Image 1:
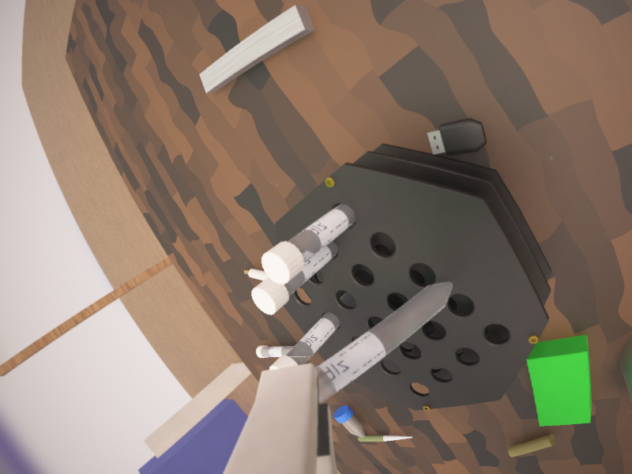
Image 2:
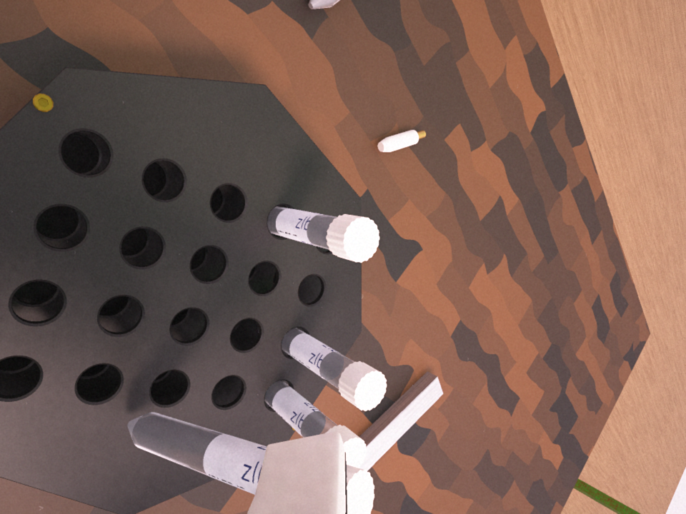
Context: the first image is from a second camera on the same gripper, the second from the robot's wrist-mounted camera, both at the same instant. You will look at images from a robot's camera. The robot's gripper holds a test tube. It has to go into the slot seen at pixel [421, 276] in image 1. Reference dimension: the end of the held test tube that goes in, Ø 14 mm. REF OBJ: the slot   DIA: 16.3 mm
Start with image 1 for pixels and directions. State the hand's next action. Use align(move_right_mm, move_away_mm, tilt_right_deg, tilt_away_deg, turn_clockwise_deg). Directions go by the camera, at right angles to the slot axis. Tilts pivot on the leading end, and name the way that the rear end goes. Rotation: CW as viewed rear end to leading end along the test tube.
align(-16.4, 10.8, 17, -13, 0)
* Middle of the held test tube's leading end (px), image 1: [450, 284]
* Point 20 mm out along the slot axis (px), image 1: [408, 295]
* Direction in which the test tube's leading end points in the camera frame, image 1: [0.80, -0.42, 0.41]
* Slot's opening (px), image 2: [170, 388]
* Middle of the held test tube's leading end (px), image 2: [131, 424]
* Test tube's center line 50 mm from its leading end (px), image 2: [209, 451]
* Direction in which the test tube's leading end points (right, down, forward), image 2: [-0.82, 0.02, 0.57]
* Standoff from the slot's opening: 7 mm
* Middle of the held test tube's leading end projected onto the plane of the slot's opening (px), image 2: [127, 416]
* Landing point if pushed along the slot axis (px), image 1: [453, 277]
